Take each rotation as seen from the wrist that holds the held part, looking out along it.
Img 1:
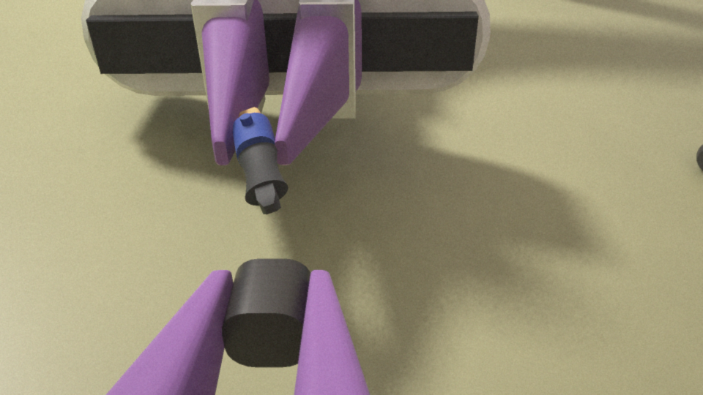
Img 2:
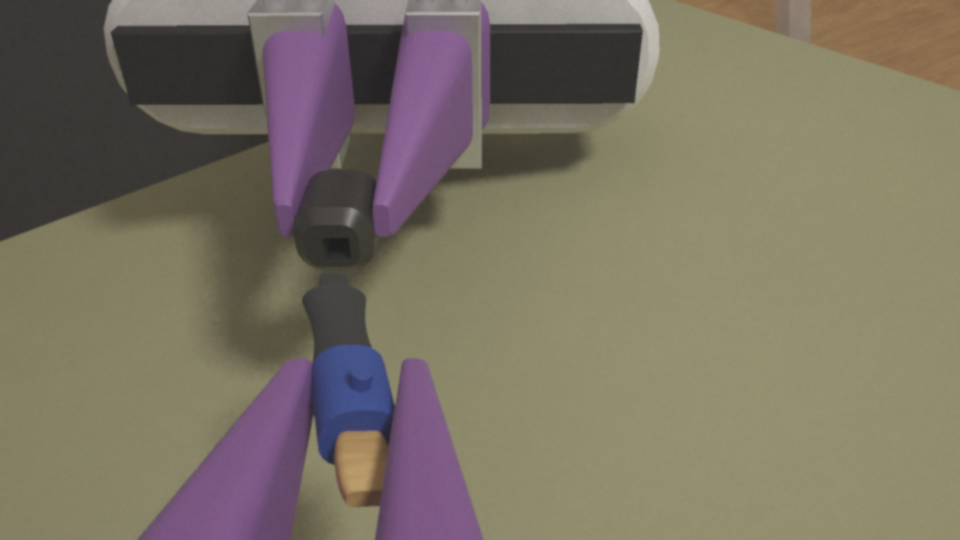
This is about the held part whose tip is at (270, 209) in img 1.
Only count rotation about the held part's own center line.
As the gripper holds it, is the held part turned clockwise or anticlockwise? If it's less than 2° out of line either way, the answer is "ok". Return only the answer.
Clockwise

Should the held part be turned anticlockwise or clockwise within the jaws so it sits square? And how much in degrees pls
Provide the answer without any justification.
Anticlockwise, 13°
